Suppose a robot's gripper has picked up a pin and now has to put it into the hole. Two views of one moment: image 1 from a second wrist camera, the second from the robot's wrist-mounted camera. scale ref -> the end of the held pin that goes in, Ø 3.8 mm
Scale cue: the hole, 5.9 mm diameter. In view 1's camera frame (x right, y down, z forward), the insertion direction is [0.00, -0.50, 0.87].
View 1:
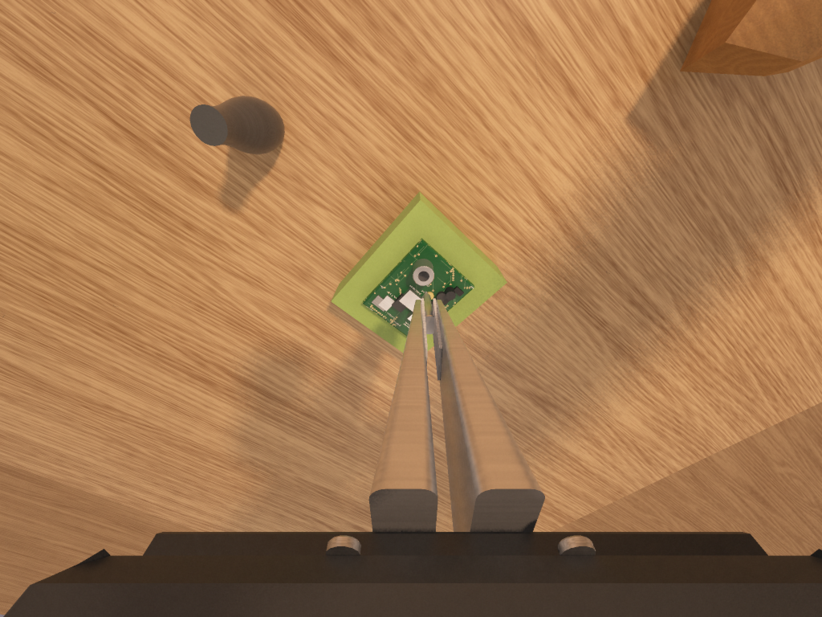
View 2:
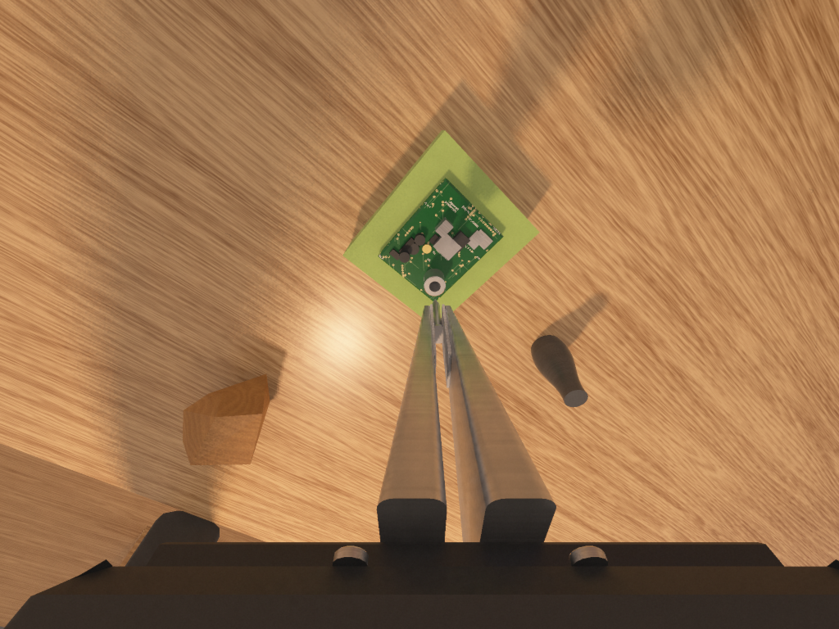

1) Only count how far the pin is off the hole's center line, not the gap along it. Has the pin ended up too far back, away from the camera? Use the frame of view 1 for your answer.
Yes

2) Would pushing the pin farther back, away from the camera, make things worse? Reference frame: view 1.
Yes
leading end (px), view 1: x=426, y=291
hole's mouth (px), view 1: x=423, y=276
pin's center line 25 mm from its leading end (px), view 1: x=428, y=319
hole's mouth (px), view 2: x=434, y=286
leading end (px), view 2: x=435, y=299
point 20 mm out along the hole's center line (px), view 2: x=436, y=305
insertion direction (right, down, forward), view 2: [0.00, -0.50, 0.87]
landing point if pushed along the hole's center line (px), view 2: x=433, y=285
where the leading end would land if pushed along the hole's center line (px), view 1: x=424, y=277
